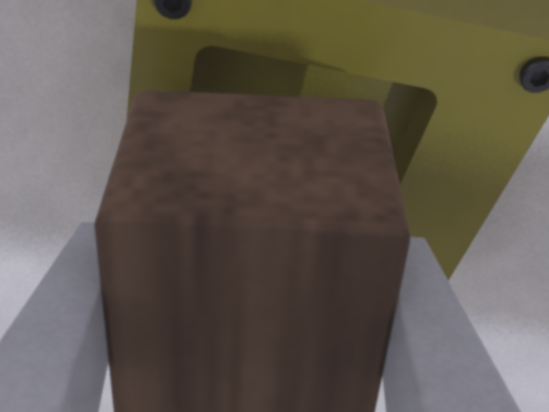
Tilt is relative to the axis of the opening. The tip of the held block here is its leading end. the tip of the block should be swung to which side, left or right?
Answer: right
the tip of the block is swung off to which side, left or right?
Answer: left
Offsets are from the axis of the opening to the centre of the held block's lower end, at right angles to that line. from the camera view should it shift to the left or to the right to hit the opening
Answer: to the right
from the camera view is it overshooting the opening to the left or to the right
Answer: to the left
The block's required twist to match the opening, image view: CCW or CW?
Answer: CW
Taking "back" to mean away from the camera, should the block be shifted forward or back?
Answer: back
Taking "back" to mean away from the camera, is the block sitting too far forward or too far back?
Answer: too far forward
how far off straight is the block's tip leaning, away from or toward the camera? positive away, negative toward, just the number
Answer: +12°
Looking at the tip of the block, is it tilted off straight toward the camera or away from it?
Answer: Away
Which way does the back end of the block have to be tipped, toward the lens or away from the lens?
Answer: Away from the lens
